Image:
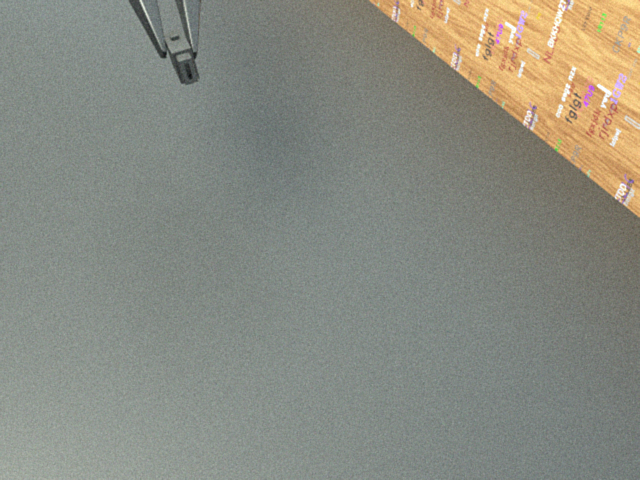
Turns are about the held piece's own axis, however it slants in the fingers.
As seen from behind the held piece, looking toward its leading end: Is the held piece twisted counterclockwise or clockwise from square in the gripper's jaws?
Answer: clockwise
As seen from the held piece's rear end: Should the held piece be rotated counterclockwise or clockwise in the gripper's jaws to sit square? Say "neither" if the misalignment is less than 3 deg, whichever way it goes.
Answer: counterclockwise
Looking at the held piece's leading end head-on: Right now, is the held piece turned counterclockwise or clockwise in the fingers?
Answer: counterclockwise
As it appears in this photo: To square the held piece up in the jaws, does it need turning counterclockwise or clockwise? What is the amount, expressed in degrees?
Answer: clockwise, 19 deg
